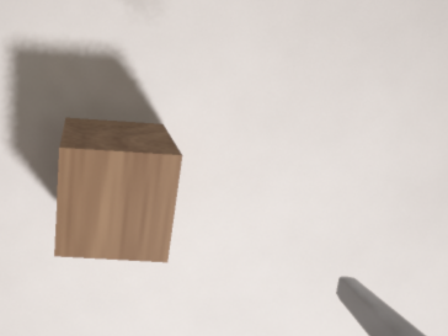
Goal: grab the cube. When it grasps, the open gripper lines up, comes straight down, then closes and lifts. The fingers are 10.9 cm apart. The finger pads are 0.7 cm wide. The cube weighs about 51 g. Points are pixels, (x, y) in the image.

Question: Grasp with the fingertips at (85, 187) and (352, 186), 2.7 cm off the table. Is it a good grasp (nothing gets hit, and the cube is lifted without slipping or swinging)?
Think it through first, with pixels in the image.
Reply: Way in: a finger hits the cube at (79, 198).
Answer: No
